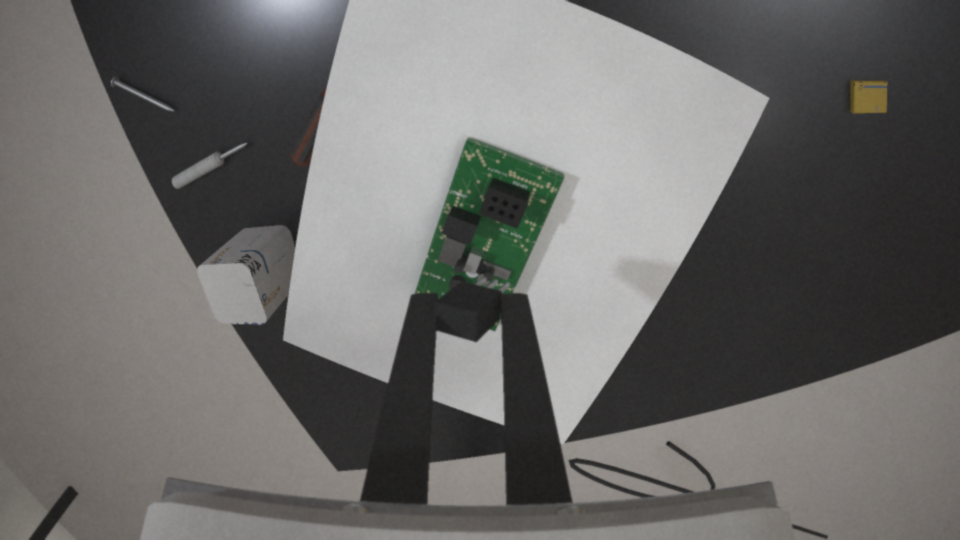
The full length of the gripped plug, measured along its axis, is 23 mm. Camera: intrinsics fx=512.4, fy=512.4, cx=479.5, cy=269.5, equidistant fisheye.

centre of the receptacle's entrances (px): (503,208)
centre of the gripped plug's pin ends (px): (495,287)
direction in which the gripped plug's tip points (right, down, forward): [0.44, -0.33, 0.83]
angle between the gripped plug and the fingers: 36 degrees
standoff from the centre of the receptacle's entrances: 29 mm
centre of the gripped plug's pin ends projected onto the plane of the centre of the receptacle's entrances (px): (506,241)
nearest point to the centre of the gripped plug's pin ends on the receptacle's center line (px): (491,249)
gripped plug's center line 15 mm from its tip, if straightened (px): (488,318)
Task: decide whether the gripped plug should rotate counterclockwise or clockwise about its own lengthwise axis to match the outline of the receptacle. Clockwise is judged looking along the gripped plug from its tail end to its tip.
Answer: clockwise
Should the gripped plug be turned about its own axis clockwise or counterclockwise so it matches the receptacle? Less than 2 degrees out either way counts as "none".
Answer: clockwise
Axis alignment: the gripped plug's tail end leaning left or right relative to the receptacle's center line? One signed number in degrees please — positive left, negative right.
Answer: 19
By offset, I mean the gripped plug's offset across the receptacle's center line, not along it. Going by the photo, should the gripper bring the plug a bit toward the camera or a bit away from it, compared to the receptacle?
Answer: A bit toward the camera, 11 mm.
